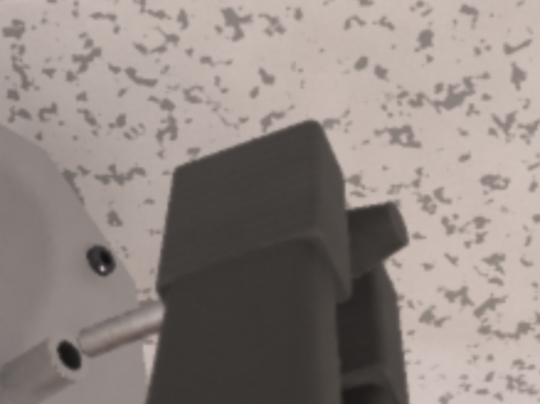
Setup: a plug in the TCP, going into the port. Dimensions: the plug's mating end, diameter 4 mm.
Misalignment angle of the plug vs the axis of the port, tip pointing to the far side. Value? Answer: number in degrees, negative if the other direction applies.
-5
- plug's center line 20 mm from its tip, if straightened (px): [200, 274]
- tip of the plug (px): [84, 344]
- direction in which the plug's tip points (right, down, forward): [-0.88, 0.34, 0.34]
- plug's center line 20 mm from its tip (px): [216, 293]
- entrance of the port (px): [69, 355]

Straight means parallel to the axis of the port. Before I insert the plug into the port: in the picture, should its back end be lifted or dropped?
Lifted

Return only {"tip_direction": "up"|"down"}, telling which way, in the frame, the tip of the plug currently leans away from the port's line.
{"tip_direction": "up"}
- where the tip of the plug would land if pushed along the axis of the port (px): [65, 356]
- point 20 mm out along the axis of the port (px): [182, 287]
